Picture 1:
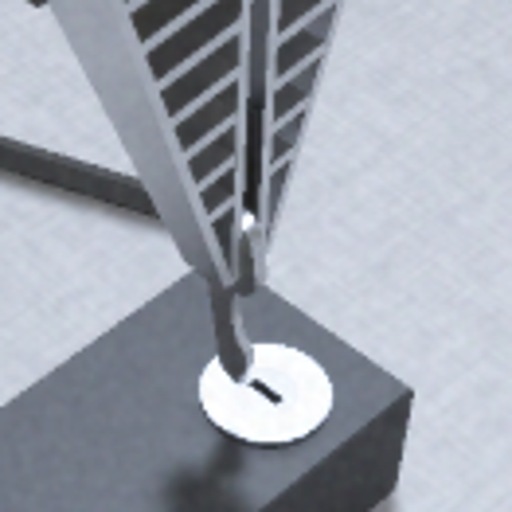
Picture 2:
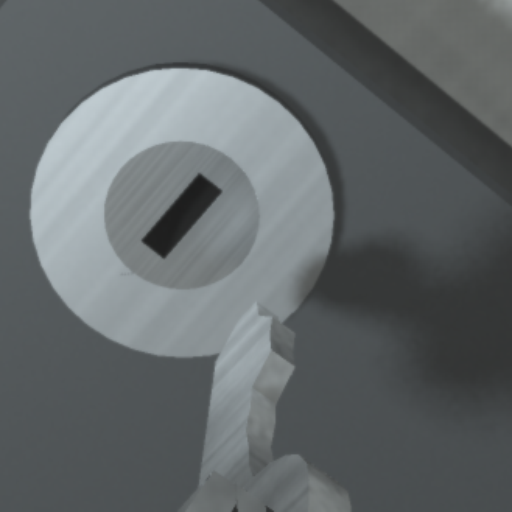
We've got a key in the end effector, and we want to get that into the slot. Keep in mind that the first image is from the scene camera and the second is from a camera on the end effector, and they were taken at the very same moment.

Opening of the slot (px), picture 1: [265, 391]
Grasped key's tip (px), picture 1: [239, 380]
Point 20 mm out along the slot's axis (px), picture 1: [273, 322]
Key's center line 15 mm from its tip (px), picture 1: [232, 324]
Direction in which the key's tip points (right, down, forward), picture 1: [0.10, 0.60, 0.79]
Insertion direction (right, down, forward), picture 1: [-0.06, 0.55, 0.83]
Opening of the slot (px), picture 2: [181, 216]
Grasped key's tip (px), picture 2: [258, 318]
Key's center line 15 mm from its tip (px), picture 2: [248, 426]
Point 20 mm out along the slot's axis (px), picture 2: [169, 300]
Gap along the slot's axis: 9.9 mm
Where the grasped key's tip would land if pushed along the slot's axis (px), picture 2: [258, 275]
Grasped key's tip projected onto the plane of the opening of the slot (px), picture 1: [236, 414]

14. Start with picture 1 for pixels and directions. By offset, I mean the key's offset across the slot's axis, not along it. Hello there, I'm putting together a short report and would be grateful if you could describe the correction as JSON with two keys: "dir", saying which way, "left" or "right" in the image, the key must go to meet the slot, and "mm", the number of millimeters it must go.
{"dir": "right", "mm": 5.5}

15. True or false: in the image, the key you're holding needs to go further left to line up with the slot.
False

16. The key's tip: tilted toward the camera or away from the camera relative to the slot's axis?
Toward

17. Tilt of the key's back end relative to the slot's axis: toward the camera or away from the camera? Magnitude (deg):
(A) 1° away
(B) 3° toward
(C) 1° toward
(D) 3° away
D

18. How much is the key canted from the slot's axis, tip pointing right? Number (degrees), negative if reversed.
9

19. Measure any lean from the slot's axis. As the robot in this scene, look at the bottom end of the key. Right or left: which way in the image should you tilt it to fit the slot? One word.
left

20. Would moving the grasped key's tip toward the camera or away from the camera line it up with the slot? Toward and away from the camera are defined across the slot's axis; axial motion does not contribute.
Away

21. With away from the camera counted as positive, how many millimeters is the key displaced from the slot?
-6.9 mm

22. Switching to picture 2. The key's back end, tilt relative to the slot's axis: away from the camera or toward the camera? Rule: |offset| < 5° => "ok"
Away

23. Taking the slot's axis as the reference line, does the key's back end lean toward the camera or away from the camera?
Away
